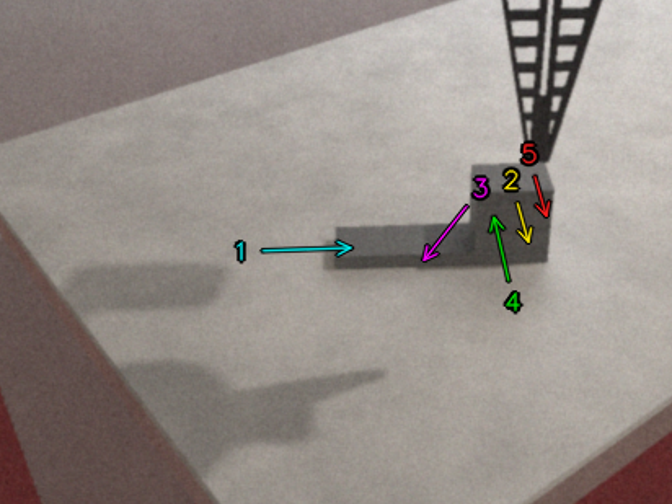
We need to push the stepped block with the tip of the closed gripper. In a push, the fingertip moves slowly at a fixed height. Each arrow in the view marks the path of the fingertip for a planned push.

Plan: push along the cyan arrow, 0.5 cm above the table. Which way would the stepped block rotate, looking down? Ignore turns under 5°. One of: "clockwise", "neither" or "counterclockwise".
neither
